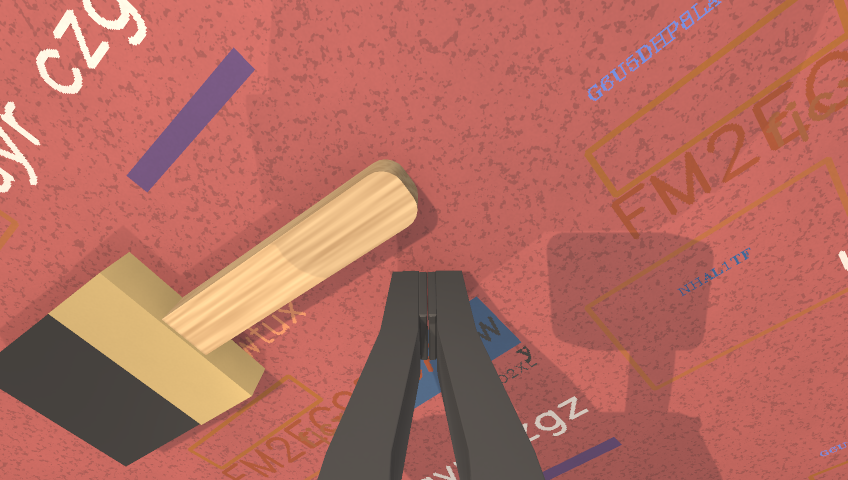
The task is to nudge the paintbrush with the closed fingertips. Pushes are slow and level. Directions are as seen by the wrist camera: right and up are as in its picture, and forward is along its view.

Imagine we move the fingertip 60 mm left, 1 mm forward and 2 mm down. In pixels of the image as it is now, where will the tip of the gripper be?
[245, 300]

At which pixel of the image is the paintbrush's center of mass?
[175, 338]

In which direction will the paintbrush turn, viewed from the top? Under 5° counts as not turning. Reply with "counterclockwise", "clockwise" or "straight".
counterclockwise
